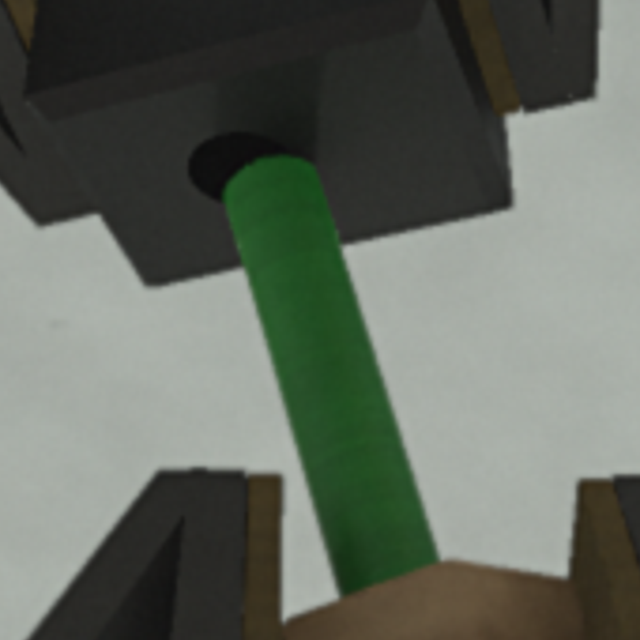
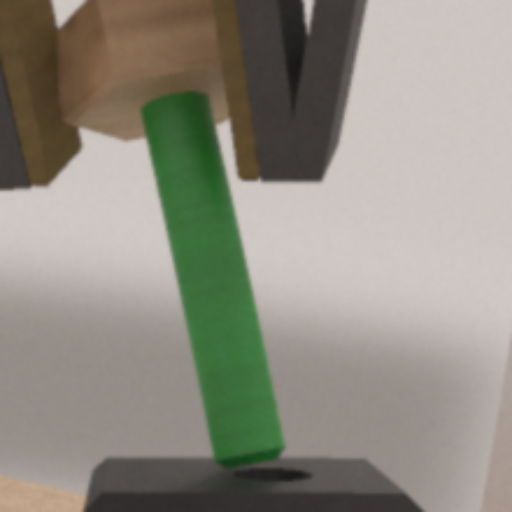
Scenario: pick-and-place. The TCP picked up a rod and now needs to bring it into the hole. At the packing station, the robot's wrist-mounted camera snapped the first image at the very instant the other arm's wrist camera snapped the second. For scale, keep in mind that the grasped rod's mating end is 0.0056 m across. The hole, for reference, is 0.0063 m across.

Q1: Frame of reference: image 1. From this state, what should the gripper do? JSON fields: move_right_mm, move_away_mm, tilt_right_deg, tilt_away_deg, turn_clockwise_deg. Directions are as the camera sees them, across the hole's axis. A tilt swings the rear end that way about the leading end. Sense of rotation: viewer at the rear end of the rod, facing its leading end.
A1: {"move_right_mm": -1.6, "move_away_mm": 0.2, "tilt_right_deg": -15, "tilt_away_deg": -6, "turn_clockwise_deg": 0}
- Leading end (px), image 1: [267, 176]
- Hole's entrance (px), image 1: [240, 169]
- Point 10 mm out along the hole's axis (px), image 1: [236, 301]
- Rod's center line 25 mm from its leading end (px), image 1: [384, 559]
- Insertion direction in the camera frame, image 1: [0.02, -0.83, 0.55]
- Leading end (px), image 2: [252, 464]
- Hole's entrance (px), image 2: [272, 474]
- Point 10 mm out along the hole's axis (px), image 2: [274, 343]
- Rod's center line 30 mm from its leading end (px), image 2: [172, 95]
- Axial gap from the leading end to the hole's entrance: 0.7 mm
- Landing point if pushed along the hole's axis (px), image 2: [251, 473]
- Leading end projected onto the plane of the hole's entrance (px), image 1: [268, 168]
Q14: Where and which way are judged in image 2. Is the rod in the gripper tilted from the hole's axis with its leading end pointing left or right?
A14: Right
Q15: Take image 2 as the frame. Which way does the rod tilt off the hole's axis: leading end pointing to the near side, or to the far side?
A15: Near side
